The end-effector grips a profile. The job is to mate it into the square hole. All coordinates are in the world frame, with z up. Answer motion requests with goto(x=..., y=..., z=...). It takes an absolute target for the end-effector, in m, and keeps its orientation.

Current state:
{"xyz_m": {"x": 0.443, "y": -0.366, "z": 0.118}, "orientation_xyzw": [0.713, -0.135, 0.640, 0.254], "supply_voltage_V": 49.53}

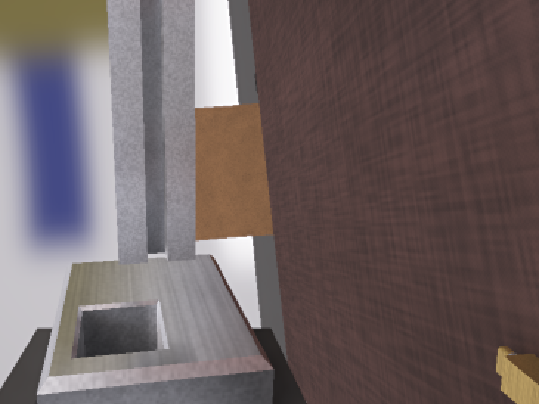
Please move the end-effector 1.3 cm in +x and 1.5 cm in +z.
goto(x=0.456, y=-0.366, z=0.133)
